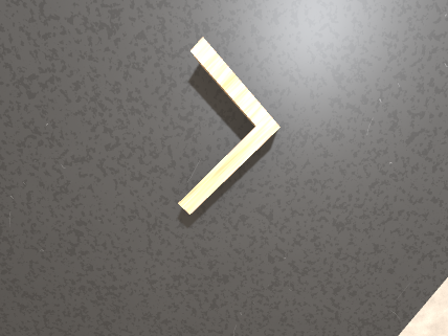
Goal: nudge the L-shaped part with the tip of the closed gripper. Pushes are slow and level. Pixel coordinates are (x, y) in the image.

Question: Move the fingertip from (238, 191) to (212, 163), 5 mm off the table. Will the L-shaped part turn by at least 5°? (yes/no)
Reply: yes
